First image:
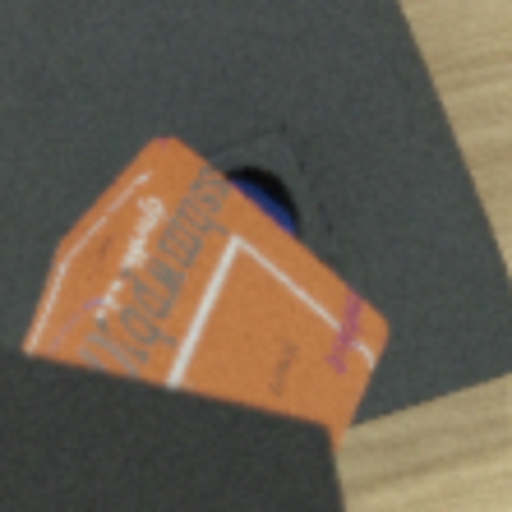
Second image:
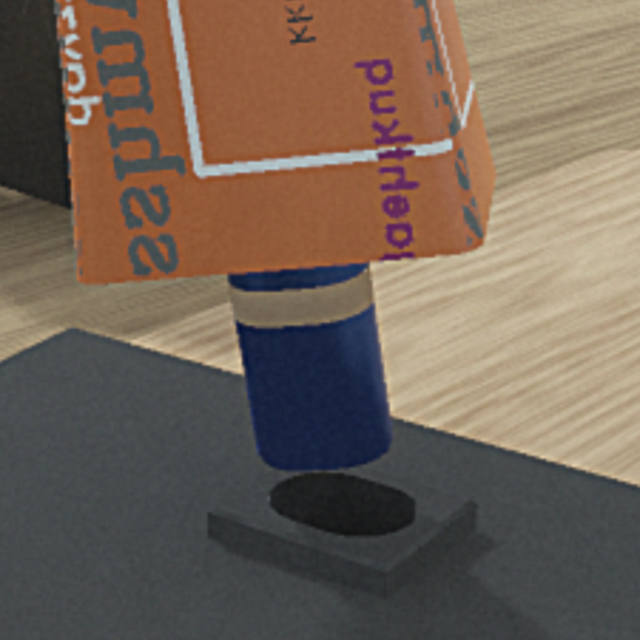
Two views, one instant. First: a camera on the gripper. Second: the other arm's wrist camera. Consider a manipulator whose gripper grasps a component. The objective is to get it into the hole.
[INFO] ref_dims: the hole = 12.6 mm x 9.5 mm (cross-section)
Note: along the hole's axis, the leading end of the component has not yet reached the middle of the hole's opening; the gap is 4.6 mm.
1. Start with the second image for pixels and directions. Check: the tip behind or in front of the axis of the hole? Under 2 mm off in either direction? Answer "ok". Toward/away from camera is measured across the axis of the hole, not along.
ok
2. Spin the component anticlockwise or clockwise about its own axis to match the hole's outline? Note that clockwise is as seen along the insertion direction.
Clockwise
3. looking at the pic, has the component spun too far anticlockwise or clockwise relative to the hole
anticlockwise
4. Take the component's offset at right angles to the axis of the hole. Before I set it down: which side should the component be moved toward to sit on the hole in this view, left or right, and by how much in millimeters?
Right, 1.4 millimeters
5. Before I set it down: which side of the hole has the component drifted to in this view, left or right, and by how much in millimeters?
Left, 1.4 millimeters
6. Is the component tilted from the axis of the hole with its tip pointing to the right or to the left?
Right
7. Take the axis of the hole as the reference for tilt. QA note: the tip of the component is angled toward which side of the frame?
Right
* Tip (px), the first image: [248, 222]
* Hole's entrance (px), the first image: [255, 215]
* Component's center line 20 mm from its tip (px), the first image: [219, 296]
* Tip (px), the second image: [326, 448]
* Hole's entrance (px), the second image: [342, 503]
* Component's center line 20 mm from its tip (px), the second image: [289, 215]
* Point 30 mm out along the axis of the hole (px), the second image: [346, 146]
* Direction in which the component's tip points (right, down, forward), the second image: [0.17, 0.92, 0.36]
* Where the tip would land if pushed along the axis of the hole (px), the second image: [325, 499]
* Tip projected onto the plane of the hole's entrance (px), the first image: [249, 204]
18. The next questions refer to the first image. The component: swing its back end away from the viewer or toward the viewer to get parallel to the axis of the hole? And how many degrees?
4 deg away
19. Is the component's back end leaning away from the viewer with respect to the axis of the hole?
No
